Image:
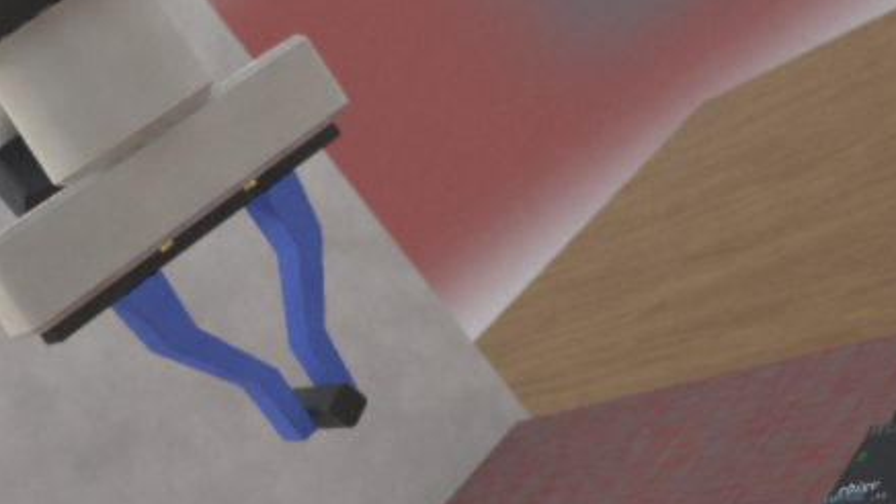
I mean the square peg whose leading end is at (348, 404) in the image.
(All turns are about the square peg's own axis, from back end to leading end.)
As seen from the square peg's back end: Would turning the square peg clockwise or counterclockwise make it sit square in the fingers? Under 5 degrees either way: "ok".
Counterclockwise
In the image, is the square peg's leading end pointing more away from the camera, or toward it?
Toward
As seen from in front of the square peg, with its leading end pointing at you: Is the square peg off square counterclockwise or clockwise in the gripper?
Counterclockwise
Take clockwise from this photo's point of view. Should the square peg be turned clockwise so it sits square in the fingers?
Yes
